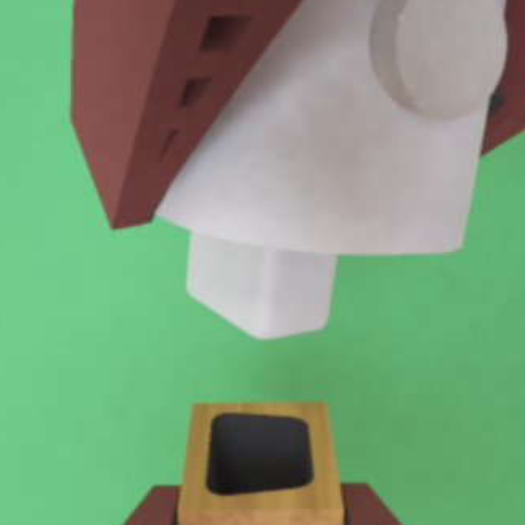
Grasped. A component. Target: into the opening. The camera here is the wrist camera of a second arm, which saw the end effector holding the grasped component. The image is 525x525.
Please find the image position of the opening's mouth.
(259, 450)

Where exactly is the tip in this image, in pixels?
(257, 310)

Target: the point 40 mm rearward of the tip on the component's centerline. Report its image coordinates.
(291, 29)

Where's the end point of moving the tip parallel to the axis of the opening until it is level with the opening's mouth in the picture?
(258, 445)

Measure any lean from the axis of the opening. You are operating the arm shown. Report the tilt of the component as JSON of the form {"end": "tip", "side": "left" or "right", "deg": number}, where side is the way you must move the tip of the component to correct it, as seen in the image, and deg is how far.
{"end": "tip", "side": "right", "deg": 7.2}

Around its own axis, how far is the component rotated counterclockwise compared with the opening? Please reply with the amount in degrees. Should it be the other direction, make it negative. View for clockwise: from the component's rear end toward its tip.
31.3

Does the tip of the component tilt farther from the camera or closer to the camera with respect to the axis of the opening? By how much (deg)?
Closer, 3.1°

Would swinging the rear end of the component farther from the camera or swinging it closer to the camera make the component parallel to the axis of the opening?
Closer

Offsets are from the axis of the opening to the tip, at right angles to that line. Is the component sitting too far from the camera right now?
Yes

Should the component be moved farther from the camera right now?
No
